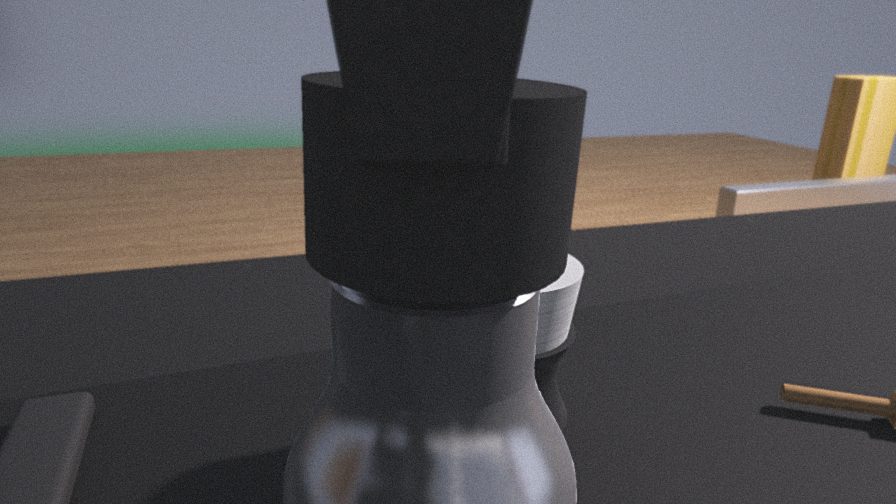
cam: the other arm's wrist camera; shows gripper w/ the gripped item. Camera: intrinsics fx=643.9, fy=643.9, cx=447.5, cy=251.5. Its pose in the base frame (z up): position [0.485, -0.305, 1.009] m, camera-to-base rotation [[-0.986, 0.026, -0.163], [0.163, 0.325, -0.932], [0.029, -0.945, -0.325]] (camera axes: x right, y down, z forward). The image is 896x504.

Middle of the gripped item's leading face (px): (436, 252)
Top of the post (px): (435, 269)
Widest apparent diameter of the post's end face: 202 px
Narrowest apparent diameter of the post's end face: 72 px
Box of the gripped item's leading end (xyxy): [305, 216, 566, 304]
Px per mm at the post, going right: 5.6
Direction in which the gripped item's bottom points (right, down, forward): [-0.05, 0.94, 0.33]
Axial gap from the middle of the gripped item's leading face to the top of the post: 6.1 mm
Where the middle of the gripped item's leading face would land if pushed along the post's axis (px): (435, 286)
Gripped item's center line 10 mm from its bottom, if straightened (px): (438, 192)
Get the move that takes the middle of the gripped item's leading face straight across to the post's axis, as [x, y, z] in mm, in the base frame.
[-1.2, -8.2, 0.0]
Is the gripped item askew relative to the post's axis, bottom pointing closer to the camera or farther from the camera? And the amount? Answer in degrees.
0°
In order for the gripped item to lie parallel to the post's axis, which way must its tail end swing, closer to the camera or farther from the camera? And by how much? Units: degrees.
0°
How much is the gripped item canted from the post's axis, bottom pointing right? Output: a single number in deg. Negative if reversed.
-1
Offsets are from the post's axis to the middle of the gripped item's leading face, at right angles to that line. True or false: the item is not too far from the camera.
True
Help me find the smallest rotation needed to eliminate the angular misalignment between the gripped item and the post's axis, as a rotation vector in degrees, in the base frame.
[1, 1, 0]
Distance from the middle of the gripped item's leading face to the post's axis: 8.3 mm
